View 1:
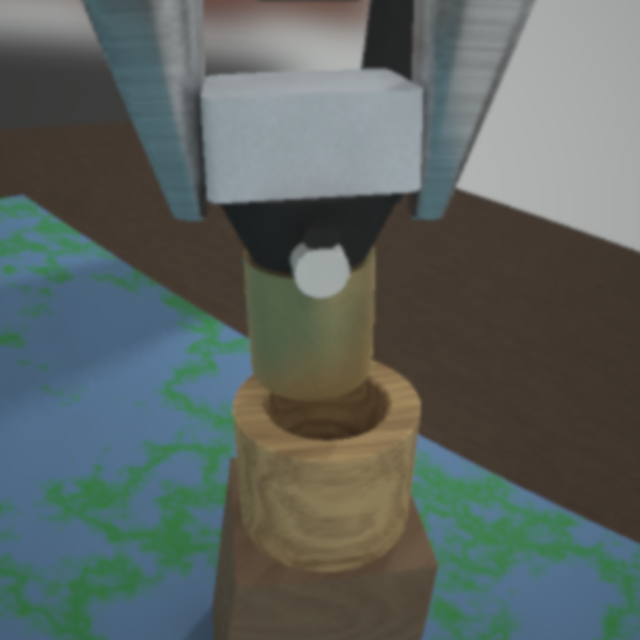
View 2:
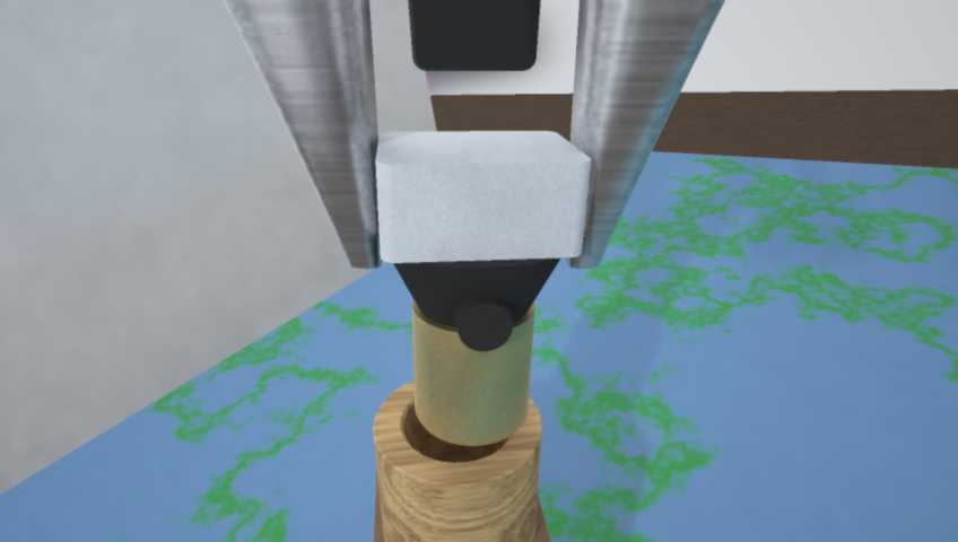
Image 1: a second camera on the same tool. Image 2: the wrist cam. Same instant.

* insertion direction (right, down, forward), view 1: [0.00, 0.95, 0.32]
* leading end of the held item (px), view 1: (311,366)
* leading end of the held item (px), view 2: (471,408)
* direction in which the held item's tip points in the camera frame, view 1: [0.02, 0.94, 0.35]
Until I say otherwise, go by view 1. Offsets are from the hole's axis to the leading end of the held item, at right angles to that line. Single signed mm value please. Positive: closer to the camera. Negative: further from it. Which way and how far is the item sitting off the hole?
-4
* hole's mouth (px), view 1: (326,400)
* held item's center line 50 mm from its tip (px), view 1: (307,139)
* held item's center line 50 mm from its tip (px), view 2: (475,200)
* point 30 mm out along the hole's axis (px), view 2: (456,312)
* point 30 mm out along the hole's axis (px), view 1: (328,274)
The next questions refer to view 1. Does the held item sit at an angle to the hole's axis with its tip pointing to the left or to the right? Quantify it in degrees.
right, 1 deg
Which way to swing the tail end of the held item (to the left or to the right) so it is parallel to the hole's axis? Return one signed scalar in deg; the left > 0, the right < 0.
-1
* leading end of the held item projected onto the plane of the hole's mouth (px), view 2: (471,430)
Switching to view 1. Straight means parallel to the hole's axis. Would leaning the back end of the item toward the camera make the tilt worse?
Yes
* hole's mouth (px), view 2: (458,419)
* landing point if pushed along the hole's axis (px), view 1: (311,391)
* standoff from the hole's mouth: 6 mm
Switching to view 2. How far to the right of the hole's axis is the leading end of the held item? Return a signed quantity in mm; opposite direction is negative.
3
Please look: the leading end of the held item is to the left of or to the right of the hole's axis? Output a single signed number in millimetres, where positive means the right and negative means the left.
3
